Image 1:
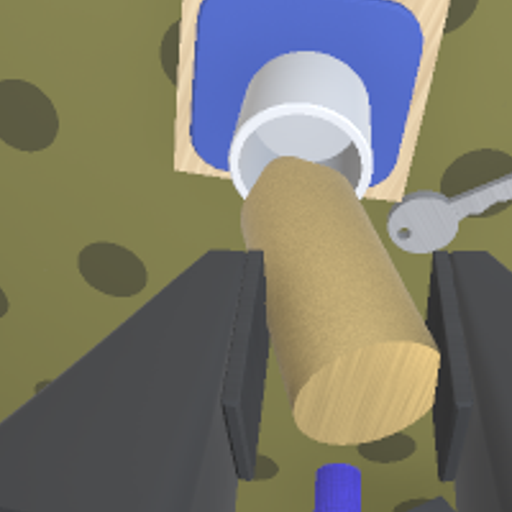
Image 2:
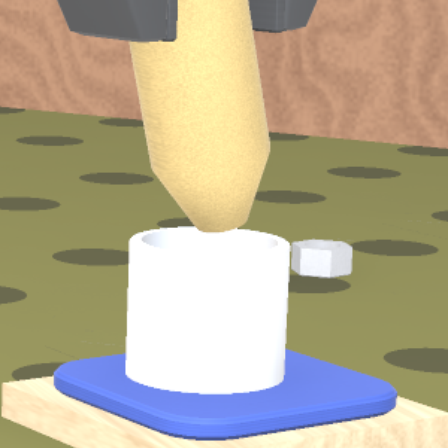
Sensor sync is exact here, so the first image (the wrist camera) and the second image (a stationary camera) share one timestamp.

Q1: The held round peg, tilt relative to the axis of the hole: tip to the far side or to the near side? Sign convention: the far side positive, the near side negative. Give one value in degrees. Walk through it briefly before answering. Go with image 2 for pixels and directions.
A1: If it were straight, the held round peg would be seen about 80° from end-on
It's seen about 68° from end-on
Its rear end leans 80 - 68 = 12° to the near side, so its tip points to the far side
Answer: 12
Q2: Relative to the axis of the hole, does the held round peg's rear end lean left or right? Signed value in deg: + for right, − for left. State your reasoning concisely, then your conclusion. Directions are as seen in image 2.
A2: Tip at [221, 222]
30 mm back along its center line: [195, 65]
If it were straight, that would be at [228, 54]
The difference has a component of 32.4 px left
At about 5.75 px/mm, that's 32.4 / 5.75 = 5.6 mm
Its rear end leans asin(5.6 / 30) = 11° that way, so its tip points right
Answer: -11
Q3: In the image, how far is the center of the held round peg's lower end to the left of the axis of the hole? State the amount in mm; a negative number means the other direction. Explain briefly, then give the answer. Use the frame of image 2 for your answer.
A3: Tip at [221, 222], hole at [209, 240]
Gap along the axis ≈ 3.1 mm
Pushed straight in, it lands at [220, 239]
Its miss has a component of 11.3 px right
Scale that way ≈ 5.62 px/mm
Offset = 11.3 / 5.62 = 2.0 mm
Answer: -2.0
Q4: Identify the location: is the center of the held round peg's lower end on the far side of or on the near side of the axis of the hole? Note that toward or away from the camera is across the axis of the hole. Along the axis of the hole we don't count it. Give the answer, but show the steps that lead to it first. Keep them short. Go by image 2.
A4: Image 2: tip at [221, 222], hole at [209, 240]
Image 1: tip at [284, 176], hole at [299, 168]
Let g be the gap along the axis, d the offset away from image 2's camera, and s the offset to the right in image 2
s ≈ 2.0 mm
In image 2 it looks 3.4 mm out along the axis: 0.98 g + 0.18 d = 3.4
In image 1 it looks -2.7 mm across the axis (right is positive): -0.63 d - 0.77 s = -2.7
Solving: g = 3.1 mm, d = 1.8 mm
Answer: far side
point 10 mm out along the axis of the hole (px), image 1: [296, 198]
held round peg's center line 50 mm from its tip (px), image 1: [360, 369]
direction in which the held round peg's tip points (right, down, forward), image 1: [-0.26, -0.44, 0.86]
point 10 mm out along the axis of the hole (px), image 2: [211, 185]
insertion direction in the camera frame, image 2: [-0.01, 0.97, 0.25]
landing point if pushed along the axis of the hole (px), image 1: [286, 167]
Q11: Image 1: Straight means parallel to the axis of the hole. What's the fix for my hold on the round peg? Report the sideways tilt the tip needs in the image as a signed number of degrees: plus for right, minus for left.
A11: 16°
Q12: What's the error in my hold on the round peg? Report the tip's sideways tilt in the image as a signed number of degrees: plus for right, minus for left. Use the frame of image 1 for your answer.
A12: -16°
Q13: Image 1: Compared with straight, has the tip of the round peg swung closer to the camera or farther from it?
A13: farther
